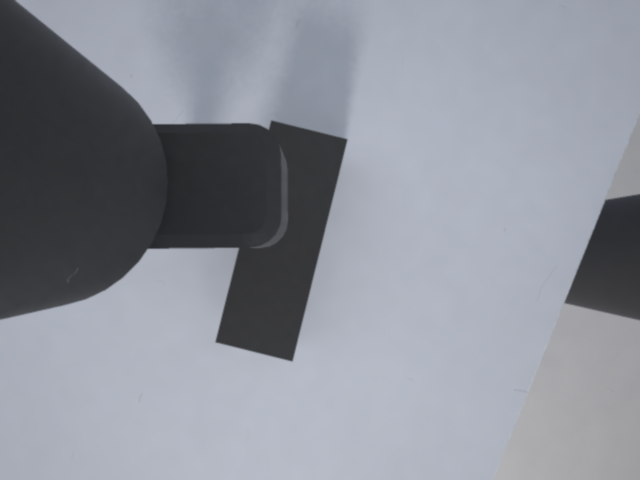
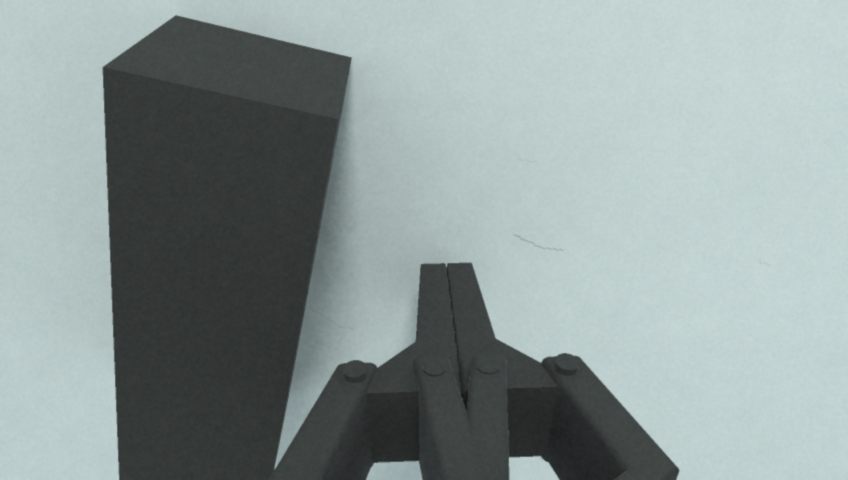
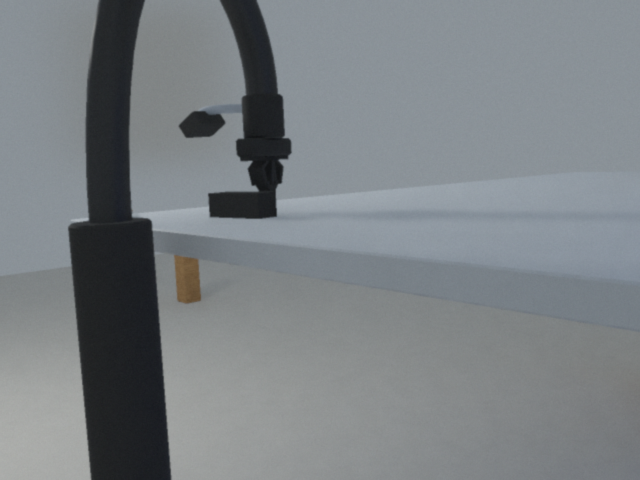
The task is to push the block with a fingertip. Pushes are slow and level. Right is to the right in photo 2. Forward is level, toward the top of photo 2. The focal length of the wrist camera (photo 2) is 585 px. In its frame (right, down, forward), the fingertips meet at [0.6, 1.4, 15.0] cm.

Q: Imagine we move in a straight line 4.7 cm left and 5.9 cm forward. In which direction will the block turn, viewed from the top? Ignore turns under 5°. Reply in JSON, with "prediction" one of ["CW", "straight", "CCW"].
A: {"prediction": "CCW"}
